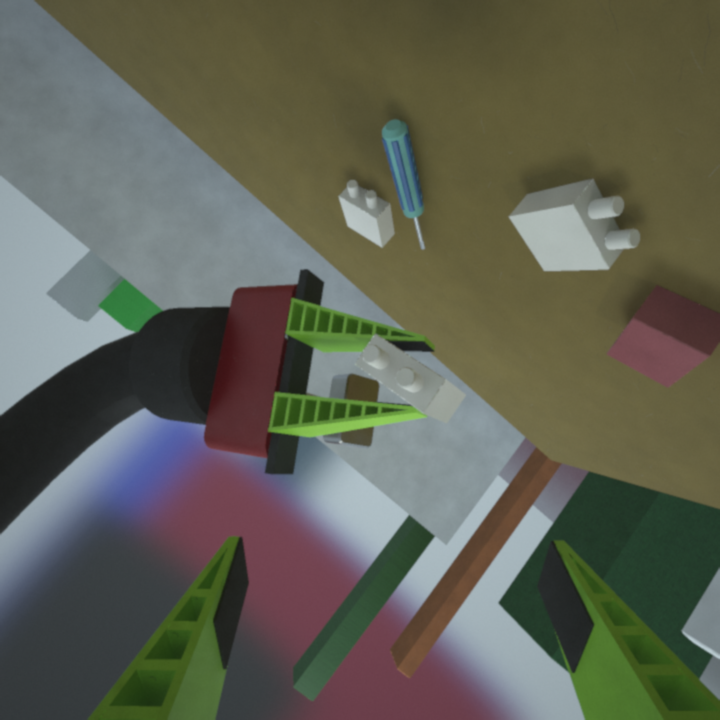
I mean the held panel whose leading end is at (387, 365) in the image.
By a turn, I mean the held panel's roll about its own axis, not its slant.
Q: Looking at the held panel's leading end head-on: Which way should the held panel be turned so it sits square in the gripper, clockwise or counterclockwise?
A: Counterclockwise

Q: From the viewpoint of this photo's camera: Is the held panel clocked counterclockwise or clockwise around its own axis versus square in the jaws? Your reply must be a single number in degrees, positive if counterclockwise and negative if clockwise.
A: -29
